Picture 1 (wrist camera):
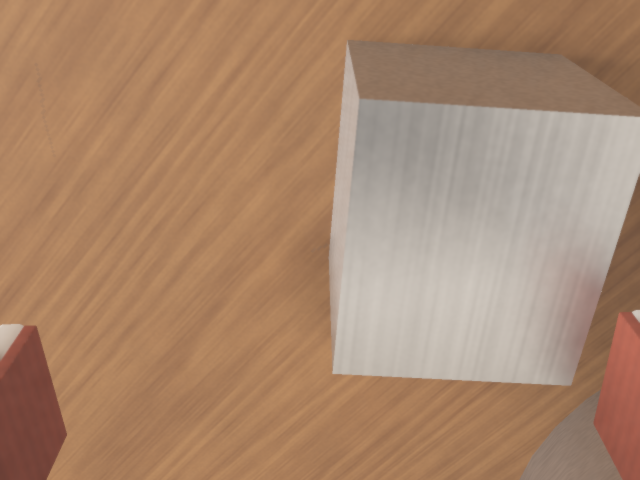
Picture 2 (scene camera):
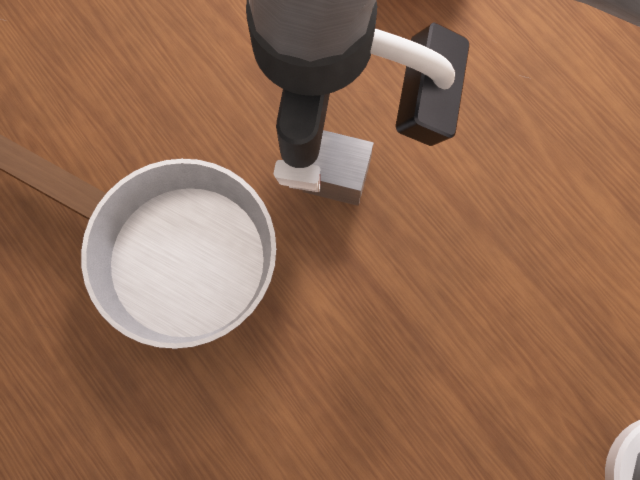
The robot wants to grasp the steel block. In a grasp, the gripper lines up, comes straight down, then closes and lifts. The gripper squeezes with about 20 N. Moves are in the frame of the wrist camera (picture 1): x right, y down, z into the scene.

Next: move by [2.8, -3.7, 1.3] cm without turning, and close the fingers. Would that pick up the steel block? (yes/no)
yes
